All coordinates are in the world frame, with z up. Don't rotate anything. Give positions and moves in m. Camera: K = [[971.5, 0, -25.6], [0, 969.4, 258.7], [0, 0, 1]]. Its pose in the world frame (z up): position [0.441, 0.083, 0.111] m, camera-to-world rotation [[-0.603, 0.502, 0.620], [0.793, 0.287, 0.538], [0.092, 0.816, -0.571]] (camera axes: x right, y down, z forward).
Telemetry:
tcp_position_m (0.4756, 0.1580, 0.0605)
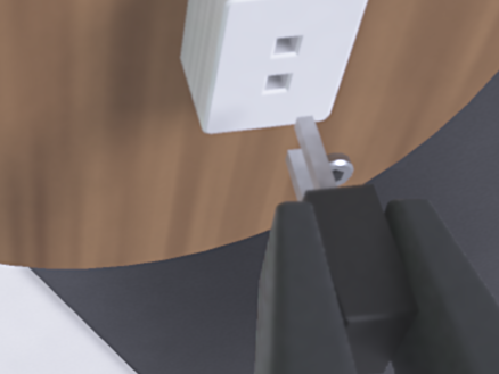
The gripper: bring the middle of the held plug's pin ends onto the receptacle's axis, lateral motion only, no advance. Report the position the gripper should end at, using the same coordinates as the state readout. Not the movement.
(0.4728, 0.1542, 0.0605)
